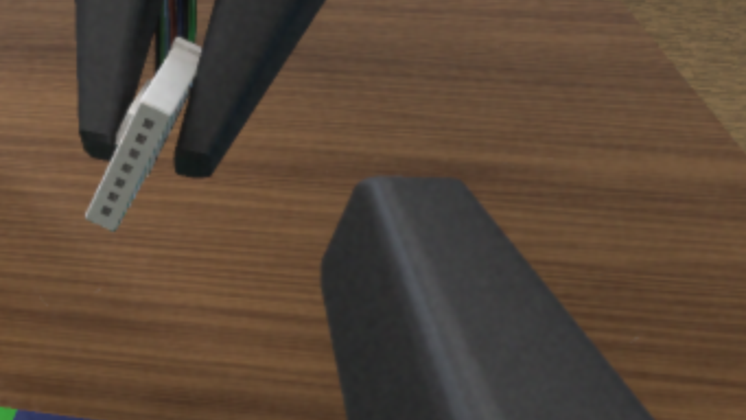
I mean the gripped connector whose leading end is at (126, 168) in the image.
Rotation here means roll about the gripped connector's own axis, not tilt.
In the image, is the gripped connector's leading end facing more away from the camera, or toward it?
Toward

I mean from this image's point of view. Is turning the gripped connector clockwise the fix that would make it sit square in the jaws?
No

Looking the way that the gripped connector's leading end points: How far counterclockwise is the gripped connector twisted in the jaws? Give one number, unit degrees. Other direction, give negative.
15.9

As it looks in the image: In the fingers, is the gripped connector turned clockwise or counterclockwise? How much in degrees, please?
15.9 degrees clockwise

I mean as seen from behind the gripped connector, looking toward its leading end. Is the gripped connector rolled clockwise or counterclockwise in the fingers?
Counterclockwise
